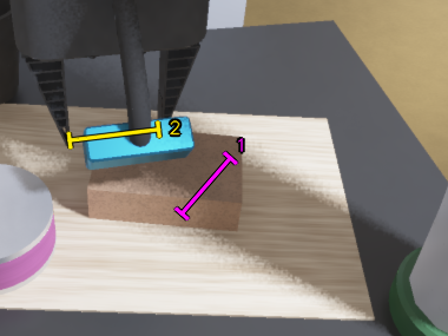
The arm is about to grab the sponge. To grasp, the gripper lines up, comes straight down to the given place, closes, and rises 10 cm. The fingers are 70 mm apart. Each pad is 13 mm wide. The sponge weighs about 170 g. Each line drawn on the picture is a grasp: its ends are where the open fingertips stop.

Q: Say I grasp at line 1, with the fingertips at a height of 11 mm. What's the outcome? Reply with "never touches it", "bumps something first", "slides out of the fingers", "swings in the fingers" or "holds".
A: bumps something first
